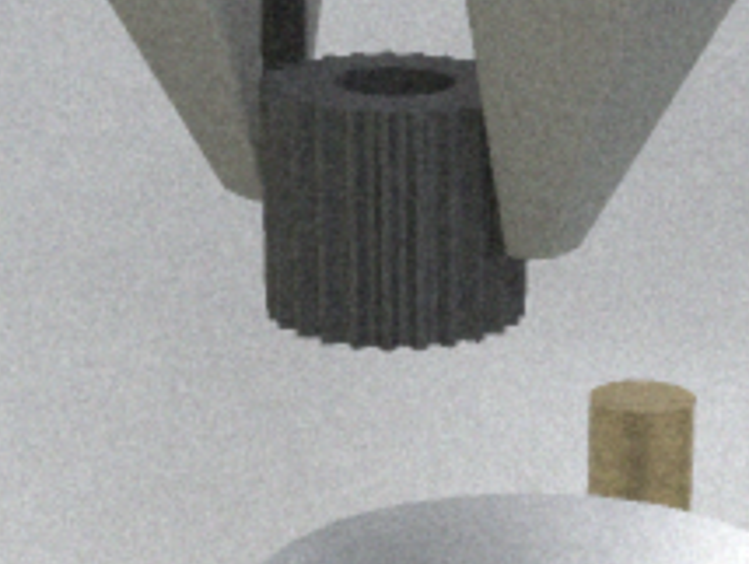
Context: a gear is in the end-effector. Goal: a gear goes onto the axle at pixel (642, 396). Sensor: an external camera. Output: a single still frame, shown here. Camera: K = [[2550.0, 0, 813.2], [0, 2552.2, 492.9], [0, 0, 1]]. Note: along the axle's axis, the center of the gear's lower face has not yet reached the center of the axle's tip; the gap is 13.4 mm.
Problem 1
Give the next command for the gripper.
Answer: Swing the gear's rear end 2° away from the camera, pivoting on its leading end. Move the gear 26.1 mm right and 13.9 mm away from the camera. Then guide it straight on.
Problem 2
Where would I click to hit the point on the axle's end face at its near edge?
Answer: [644, 413]
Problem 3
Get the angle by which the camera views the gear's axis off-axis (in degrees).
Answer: 72°
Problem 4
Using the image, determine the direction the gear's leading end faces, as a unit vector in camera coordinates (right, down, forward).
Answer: [-0.05, 0.92, 0.38]
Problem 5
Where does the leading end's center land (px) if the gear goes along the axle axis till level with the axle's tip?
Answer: [397, 433]
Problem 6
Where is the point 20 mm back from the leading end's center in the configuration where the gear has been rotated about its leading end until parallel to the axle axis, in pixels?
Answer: [395, 116]
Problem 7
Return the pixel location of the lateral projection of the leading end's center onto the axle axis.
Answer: [645, 278]
